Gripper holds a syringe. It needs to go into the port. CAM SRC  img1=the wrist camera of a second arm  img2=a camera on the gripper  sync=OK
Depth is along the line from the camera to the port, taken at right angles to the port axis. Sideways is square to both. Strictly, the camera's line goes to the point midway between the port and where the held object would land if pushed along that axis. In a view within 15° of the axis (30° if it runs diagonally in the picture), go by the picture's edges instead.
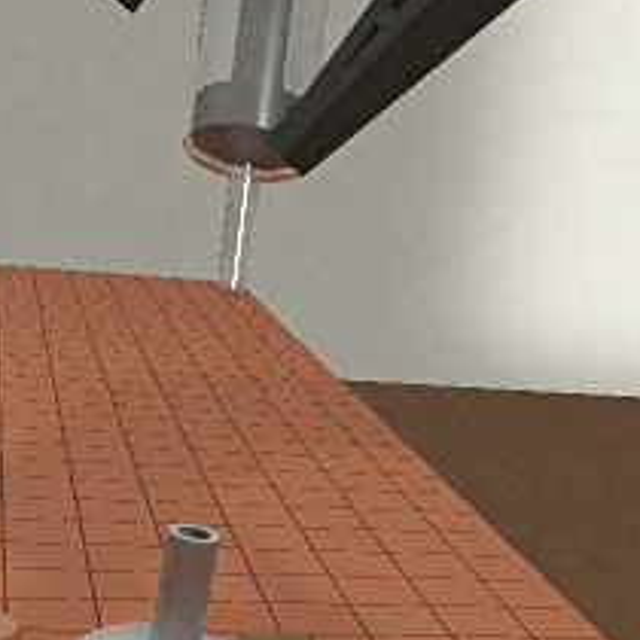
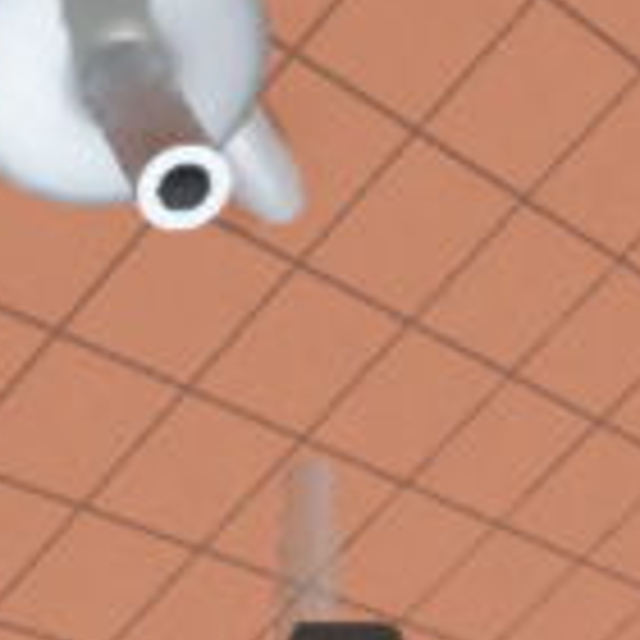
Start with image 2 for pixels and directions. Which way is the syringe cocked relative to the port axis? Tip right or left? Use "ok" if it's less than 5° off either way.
right
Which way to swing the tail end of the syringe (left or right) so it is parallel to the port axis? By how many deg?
right, 26°
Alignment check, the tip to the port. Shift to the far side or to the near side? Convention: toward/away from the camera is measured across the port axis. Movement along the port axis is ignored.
near side
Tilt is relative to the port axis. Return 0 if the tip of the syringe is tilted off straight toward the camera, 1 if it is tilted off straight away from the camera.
0
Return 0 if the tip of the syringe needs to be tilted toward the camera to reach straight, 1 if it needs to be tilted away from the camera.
1
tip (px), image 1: (230, 293)
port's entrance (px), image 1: (194, 532)
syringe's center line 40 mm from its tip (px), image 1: (259, 59)
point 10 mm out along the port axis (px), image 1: (204, 477)
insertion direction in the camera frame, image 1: [-0.21, 0.90, 0.37]
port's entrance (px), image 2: (184, 187)
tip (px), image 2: (310, 472)
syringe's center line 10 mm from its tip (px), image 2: (307, 581)
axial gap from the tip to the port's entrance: 40.3 mm
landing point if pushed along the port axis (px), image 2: (168, 214)
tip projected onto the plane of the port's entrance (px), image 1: (189, 526)
